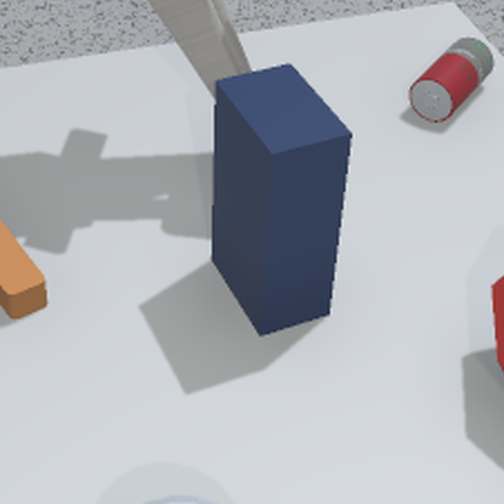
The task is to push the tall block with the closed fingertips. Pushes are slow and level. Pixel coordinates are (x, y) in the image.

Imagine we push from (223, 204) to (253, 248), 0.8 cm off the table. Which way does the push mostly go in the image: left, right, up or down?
down

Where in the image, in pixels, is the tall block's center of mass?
(274, 202)

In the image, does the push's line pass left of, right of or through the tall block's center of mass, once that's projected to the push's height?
Through it

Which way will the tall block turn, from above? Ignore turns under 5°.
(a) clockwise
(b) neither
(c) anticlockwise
b
